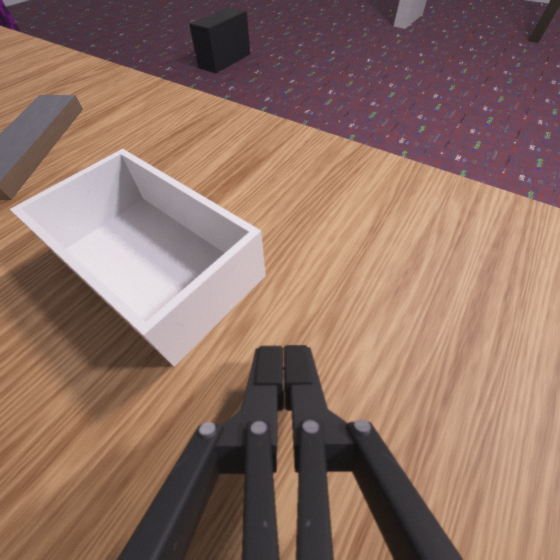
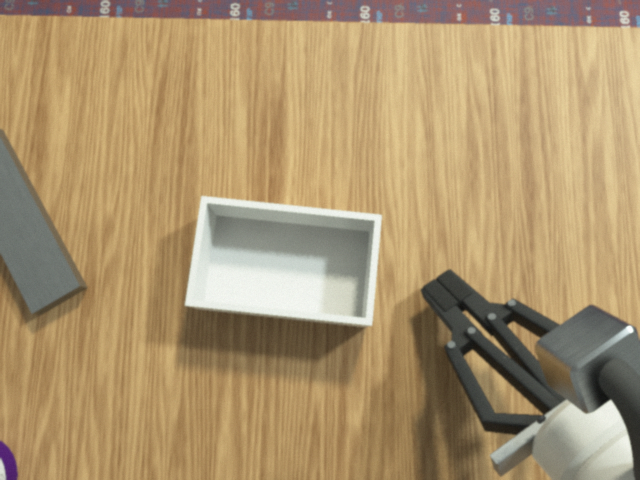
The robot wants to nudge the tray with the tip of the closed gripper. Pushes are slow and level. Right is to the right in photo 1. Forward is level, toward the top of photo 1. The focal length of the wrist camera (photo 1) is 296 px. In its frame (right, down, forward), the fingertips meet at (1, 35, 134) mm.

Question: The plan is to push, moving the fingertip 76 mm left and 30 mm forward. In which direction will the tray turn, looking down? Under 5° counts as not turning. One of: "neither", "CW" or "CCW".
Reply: CW

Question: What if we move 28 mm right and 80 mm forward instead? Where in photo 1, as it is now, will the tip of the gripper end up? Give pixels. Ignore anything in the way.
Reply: (329, 229)

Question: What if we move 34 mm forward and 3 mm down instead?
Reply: (282, 297)

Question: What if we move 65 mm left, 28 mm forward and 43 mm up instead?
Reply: (114, 251)

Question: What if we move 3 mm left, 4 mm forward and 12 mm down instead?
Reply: (277, 358)
